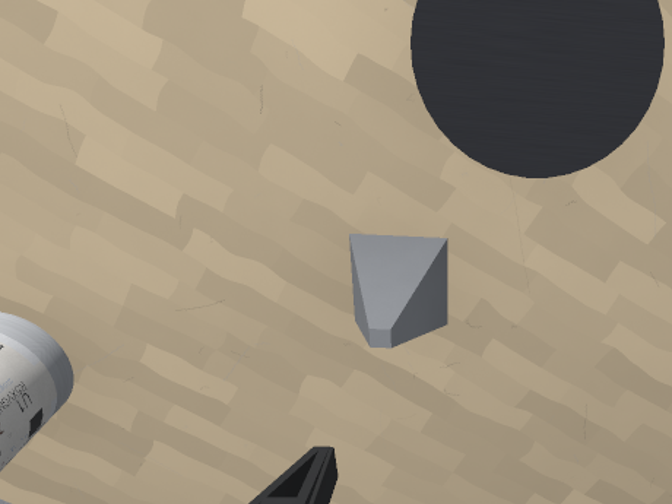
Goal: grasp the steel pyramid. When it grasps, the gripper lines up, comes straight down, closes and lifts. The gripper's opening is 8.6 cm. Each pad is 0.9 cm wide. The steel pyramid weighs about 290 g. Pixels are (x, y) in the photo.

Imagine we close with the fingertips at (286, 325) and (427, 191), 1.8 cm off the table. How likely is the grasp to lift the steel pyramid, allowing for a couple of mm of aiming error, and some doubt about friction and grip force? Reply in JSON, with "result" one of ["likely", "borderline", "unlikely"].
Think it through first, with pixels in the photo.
Way in: clear.
The fingers overlap it by 0.7 cm from their tips.
They meet a corner or a slope.
That's too steep for friction to hold.
Answer: {"result": "unlikely"}
